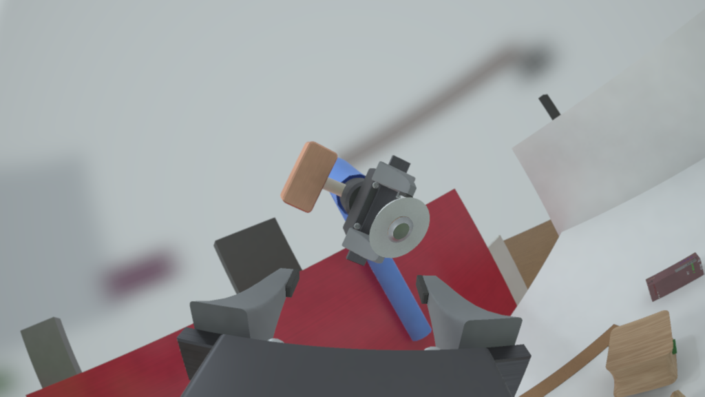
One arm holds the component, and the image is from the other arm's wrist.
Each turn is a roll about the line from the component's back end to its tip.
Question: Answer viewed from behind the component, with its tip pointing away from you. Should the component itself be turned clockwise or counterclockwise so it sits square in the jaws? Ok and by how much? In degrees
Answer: 20 degrees clockwise
